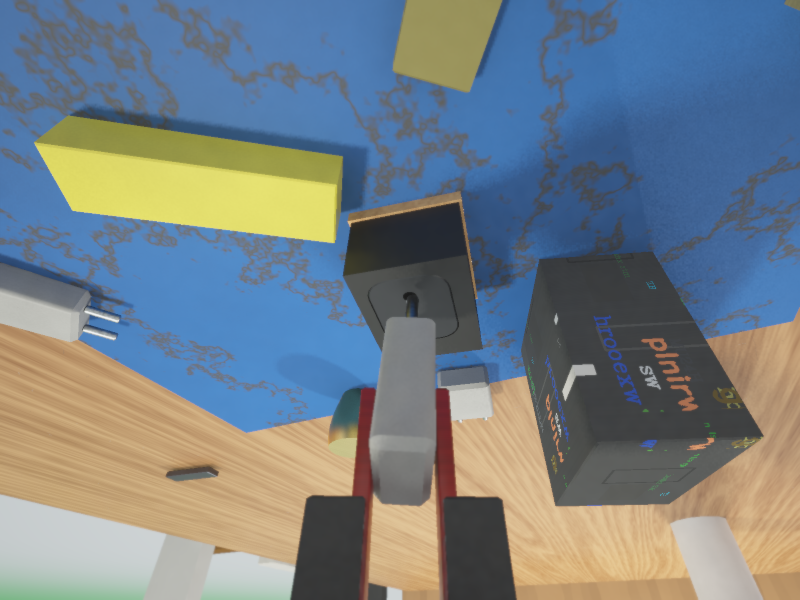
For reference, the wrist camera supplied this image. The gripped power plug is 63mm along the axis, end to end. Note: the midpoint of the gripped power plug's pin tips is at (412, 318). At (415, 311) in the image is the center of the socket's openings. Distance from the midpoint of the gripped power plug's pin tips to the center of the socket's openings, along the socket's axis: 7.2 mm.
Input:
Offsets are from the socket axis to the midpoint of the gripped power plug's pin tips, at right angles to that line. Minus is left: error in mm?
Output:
-1.1 mm
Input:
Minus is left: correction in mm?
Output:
1.1 mm
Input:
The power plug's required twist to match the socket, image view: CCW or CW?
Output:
CCW
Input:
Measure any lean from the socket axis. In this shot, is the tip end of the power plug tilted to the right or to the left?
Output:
It's tilted to the right.
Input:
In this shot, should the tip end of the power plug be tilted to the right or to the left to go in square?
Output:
It should be tilted to the left.
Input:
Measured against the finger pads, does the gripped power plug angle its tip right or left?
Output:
Right
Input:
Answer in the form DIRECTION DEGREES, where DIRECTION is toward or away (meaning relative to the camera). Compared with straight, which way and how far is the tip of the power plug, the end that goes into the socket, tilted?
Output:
away 10.1
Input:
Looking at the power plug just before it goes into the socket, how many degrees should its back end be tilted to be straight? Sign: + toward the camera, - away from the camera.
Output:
-10.1°
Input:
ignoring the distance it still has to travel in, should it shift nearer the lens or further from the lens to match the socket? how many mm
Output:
further from the lens, 5.1 mm
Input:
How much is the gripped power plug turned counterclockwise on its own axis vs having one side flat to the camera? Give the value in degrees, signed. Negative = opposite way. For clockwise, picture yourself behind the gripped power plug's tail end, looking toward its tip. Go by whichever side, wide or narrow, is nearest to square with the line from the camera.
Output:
1.7
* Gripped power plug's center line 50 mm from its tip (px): (404, 434)
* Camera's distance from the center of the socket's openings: 16.0 cm
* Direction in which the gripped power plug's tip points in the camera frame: [0.05, -0.62, 0.78]
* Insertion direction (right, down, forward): [0.00, -0.75, 0.66]
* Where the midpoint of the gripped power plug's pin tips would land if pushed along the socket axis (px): (412, 303)
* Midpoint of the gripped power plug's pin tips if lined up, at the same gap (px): (415, 326)
